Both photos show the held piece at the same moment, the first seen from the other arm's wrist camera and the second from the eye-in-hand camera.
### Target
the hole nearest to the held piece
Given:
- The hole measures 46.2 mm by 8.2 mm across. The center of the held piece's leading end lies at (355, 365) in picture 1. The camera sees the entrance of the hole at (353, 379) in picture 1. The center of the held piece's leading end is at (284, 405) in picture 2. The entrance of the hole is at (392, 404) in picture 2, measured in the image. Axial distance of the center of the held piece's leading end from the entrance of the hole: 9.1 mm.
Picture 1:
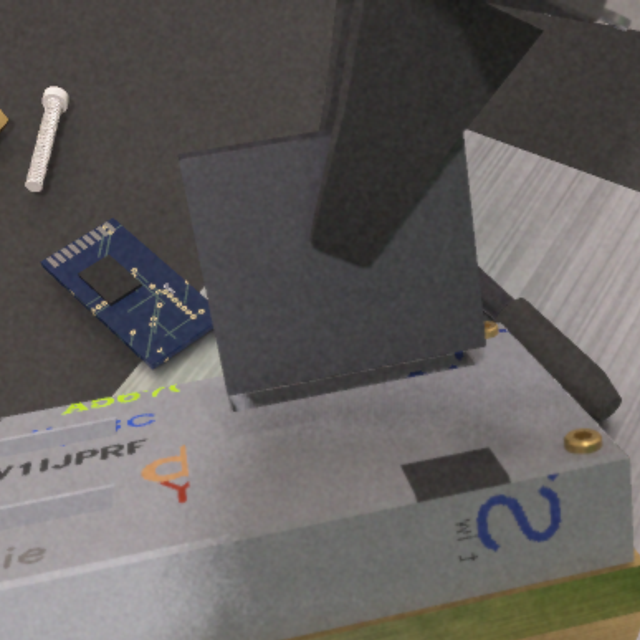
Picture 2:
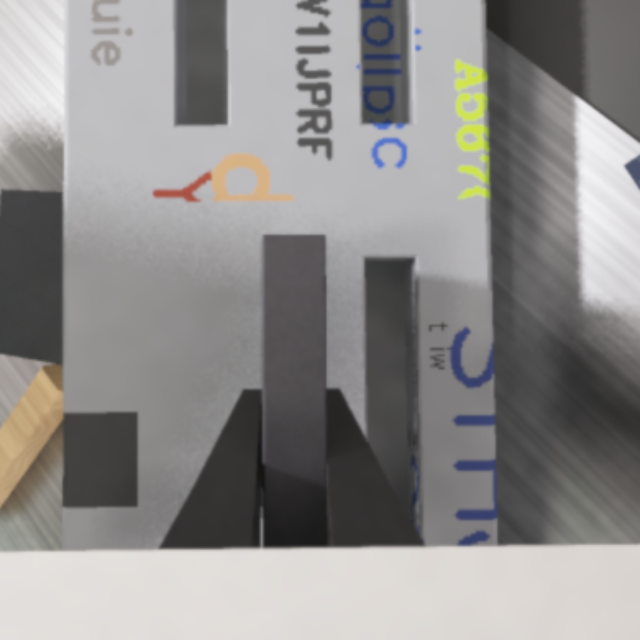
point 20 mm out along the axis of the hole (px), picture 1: (337, 277)
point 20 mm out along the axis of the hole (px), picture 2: (409, 421)
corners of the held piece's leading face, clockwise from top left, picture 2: (261, 253), (307, 253), (308, 560), (262, 561)
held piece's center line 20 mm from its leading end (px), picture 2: (289, 423)
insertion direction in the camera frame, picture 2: [-0.02, 0.06, 1.00]
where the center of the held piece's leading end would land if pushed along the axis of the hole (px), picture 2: (285, 398)
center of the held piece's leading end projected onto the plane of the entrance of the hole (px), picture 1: (363, 413)
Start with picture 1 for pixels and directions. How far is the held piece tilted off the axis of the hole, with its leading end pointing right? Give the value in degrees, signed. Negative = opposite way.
0
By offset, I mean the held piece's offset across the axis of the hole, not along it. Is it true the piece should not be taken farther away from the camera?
No
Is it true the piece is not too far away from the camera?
Yes
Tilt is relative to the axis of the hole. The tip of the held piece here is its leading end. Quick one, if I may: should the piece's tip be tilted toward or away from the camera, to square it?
Away
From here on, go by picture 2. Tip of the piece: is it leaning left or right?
Left.
